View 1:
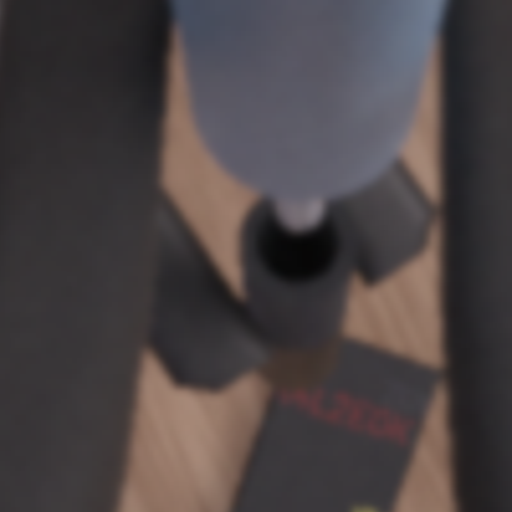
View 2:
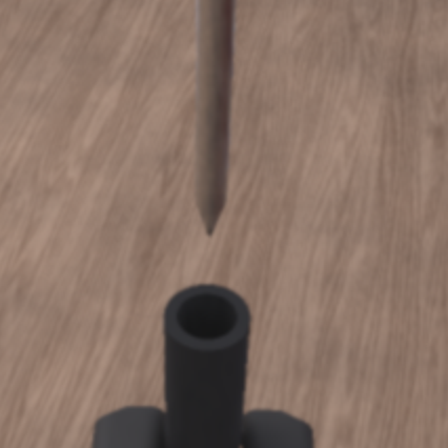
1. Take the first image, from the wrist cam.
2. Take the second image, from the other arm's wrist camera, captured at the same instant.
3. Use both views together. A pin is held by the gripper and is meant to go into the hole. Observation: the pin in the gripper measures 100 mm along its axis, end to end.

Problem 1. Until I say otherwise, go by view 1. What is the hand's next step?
It's lined up and straight, so push it straight in.
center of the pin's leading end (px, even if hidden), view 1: (298, 218)
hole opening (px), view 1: (297, 242)
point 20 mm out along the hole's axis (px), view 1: (299, 191)
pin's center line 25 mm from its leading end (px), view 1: (301, 144)
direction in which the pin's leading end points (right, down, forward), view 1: [-0.01, 0.18, 0.98]
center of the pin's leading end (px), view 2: (209, 234)
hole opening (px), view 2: (207, 316)
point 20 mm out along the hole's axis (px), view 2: (212, 140)
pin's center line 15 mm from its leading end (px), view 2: (214, 84)
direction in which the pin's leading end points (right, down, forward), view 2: [-0.02, 0.56, 0.83]
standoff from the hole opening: 10 mm
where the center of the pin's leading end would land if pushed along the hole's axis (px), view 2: (207, 316)
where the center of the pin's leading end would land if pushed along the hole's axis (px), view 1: (297, 242)
